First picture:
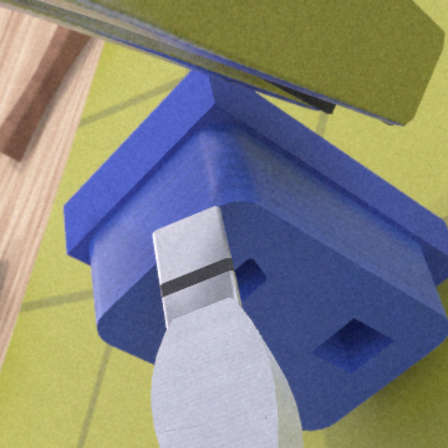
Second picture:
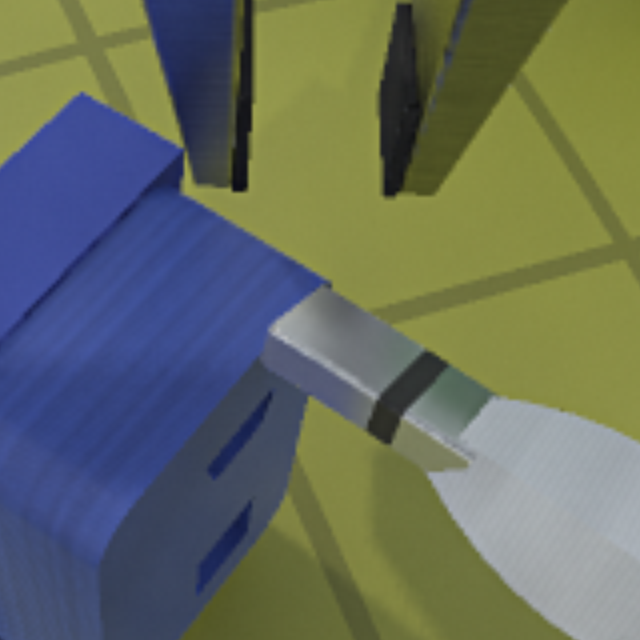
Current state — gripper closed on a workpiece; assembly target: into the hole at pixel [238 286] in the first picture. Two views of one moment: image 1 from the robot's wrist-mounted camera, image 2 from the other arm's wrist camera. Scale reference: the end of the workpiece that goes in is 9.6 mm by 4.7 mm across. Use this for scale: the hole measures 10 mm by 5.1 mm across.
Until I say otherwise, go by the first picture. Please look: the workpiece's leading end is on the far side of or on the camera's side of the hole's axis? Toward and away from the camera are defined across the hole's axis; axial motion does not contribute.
camera's side

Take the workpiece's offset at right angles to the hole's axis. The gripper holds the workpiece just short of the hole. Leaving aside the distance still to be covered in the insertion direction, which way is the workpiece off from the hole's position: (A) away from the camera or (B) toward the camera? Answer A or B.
B

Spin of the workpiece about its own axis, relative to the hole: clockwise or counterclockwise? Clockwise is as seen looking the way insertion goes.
clockwise

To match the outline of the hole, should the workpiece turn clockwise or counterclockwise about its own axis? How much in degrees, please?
26° counterclockwise
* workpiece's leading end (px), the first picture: [191, 229]
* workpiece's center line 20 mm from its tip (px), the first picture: [213, 343]
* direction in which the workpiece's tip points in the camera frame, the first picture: [-0.17, -0.73, 0.66]
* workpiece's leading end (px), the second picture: [288, 326]
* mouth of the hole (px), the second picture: [239, 439]
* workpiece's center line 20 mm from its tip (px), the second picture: [504, 466]
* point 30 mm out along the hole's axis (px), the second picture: [535, 638]
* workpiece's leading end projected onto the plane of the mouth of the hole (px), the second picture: [284, 324]
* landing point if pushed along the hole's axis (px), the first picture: [191, 227]

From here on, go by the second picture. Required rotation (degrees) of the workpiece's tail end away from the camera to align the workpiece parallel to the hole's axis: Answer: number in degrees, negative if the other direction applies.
0
